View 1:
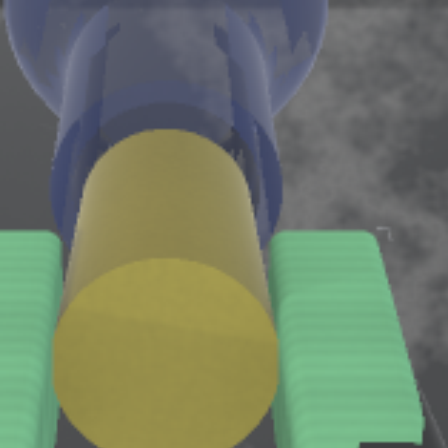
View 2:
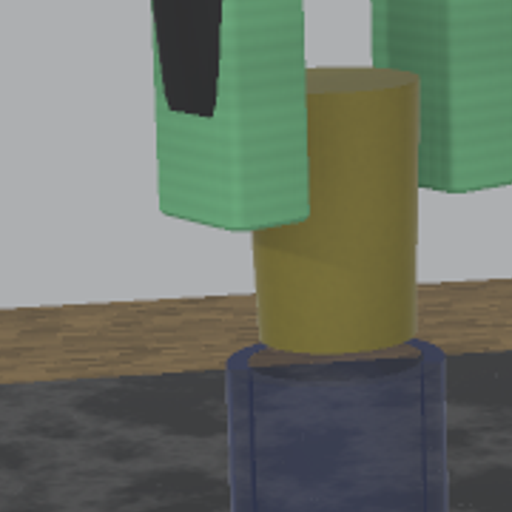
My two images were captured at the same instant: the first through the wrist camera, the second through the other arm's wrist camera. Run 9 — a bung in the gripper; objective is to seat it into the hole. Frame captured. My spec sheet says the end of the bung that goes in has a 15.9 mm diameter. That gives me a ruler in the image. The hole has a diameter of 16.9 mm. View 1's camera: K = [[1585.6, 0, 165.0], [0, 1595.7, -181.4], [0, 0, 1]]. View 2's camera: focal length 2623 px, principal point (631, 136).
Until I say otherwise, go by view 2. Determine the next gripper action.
It's lined up and straight, so guide it straight in.
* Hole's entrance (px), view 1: (166, 190)
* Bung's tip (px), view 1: (166, 208)
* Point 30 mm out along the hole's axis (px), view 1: (166, 380)
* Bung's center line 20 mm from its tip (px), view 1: (165, 329)
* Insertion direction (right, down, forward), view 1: [0.00, -0.22, 0.98]
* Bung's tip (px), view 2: (337, 334)
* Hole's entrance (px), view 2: (335, 358)
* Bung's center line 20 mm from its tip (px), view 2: (331, 128)
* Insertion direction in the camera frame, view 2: [0.01, 0.99, 0.17]
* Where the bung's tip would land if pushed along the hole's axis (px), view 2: (338, 359)
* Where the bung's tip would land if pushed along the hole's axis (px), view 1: (166, 195)
